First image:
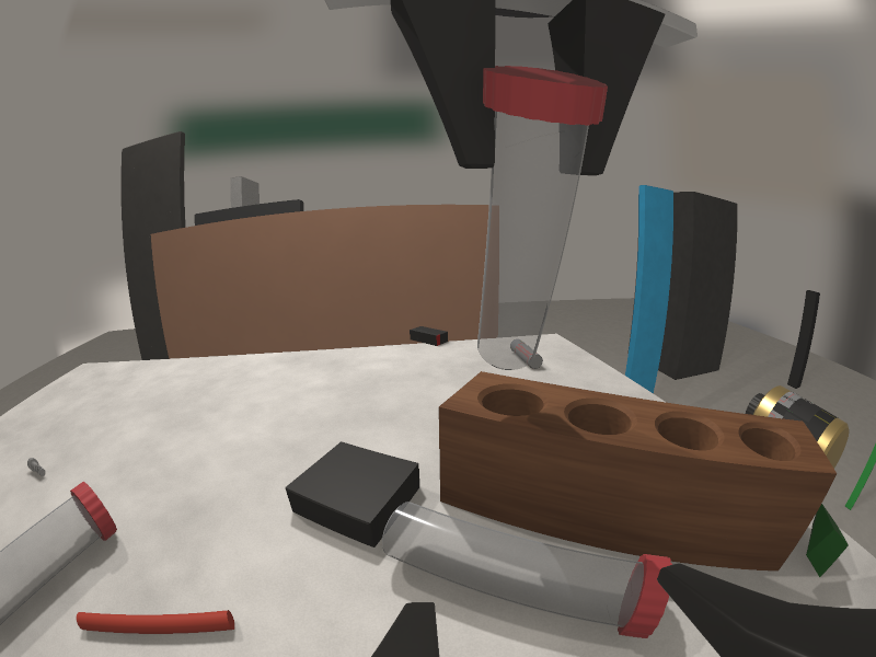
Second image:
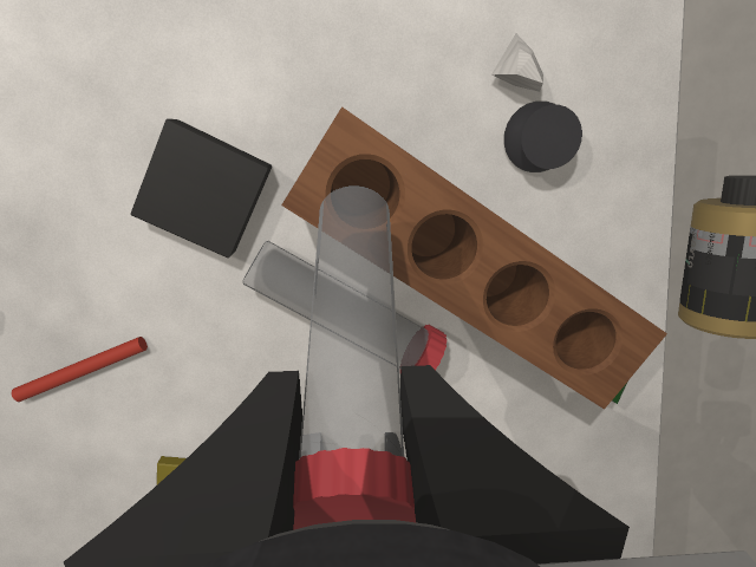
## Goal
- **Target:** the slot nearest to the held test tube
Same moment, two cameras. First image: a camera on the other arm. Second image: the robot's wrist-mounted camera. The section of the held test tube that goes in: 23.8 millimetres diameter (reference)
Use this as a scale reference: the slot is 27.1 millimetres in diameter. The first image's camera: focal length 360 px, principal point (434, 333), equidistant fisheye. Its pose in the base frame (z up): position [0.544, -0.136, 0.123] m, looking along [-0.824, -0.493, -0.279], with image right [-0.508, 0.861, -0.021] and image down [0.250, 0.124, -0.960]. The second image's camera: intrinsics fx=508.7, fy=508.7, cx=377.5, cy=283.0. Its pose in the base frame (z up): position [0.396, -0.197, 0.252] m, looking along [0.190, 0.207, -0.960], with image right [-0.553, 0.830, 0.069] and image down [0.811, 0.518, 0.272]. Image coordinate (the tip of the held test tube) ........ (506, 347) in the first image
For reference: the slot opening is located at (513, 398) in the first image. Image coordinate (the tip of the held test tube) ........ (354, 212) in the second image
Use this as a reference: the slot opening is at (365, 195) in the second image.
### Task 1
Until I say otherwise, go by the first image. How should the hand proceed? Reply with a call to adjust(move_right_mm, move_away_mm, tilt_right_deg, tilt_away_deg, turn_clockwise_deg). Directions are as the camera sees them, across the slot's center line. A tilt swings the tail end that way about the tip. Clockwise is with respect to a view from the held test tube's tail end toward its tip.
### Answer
adjust(3.8, 4.4, -6, 31, 0)
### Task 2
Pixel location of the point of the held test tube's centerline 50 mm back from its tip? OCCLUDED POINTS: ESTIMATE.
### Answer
(525, 241)
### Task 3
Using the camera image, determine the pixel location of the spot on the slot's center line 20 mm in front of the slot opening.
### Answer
(515, 354)
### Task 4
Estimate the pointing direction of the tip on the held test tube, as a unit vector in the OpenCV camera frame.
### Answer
[0.02, 0.67, 0.74]
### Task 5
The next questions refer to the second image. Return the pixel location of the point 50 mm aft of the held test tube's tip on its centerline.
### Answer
(353, 329)
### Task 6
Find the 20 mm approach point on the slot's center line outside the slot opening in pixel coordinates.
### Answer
(368, 201)
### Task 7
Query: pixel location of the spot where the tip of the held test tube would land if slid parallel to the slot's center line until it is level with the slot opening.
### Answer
(353, 203)
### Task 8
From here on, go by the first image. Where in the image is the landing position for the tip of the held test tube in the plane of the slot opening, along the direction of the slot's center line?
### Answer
(503, 402)
